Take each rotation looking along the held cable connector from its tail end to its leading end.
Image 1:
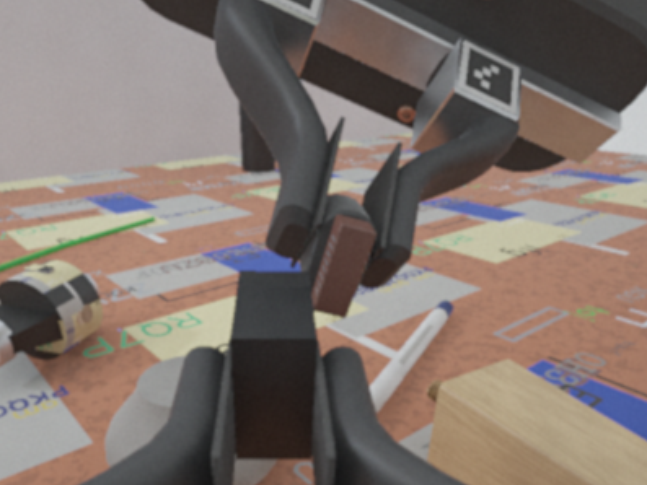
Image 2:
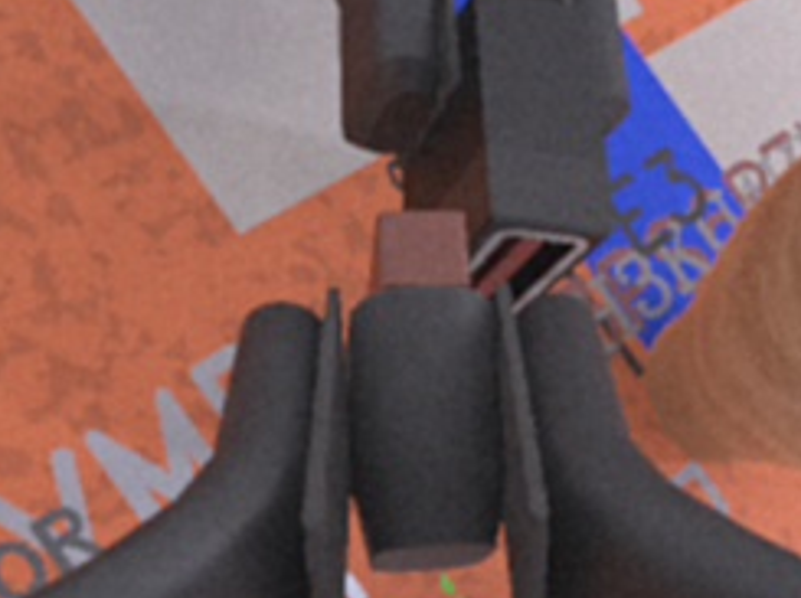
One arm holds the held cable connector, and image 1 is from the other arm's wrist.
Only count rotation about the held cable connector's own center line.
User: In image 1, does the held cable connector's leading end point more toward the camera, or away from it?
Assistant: Toward
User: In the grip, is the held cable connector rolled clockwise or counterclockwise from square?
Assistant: Clockwise
